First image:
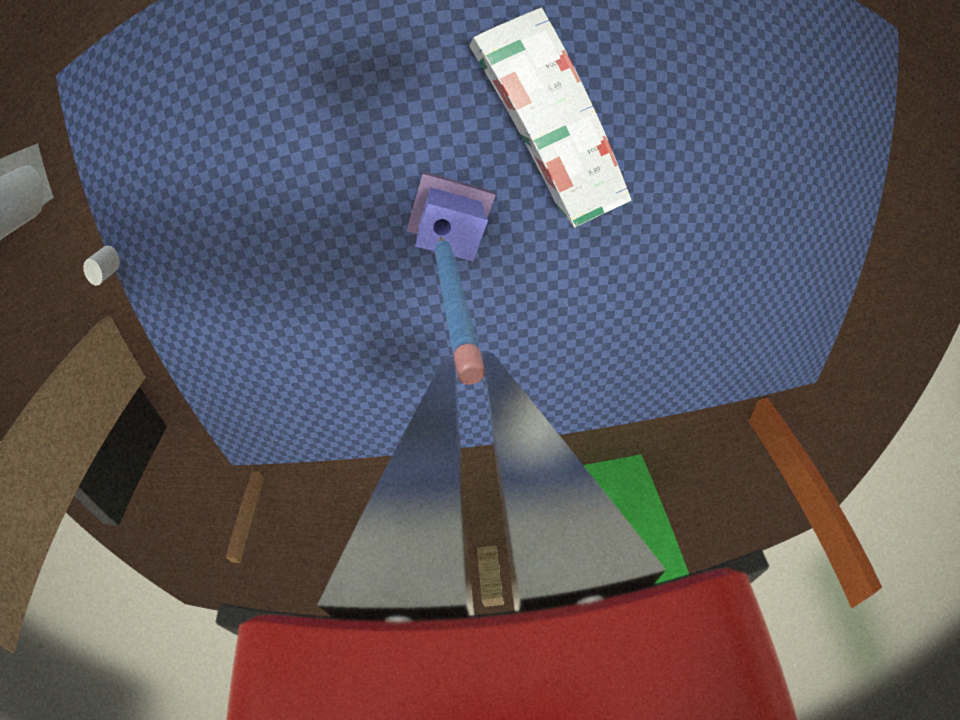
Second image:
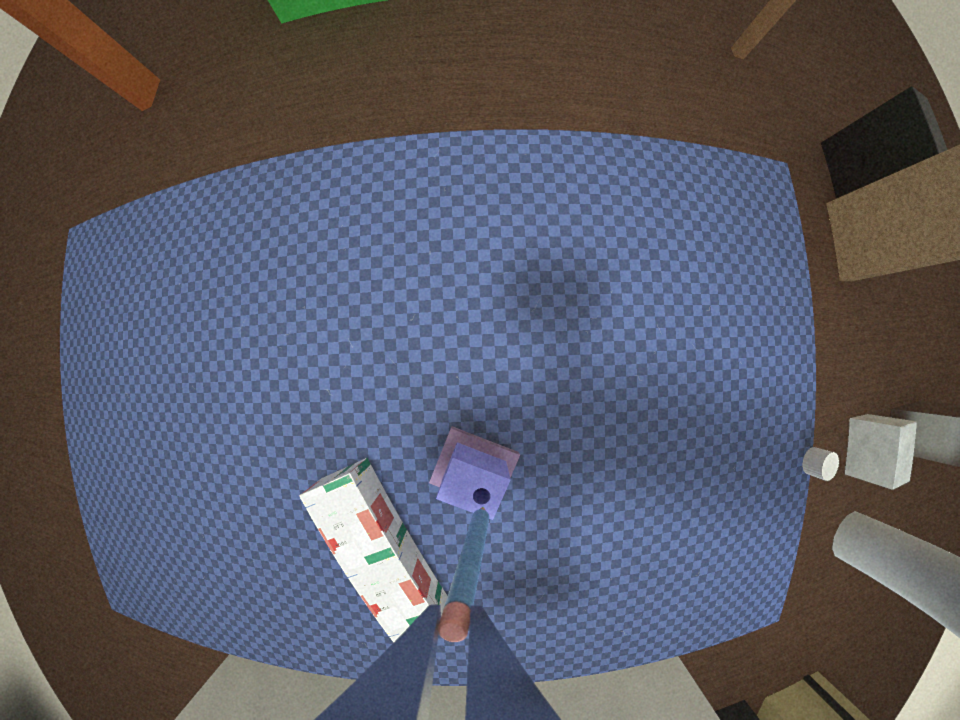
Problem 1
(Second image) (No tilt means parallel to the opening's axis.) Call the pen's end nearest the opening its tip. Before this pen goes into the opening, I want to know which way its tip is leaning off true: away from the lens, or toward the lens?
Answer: Away from the lens
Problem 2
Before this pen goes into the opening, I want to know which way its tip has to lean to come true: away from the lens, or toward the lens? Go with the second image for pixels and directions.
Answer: Toward the lens
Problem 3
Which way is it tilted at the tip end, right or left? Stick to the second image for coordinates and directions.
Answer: right
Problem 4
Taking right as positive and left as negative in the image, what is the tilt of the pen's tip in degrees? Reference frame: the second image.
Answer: 5°
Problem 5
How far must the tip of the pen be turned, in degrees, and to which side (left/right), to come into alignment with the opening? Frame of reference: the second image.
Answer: 5 degrees, left
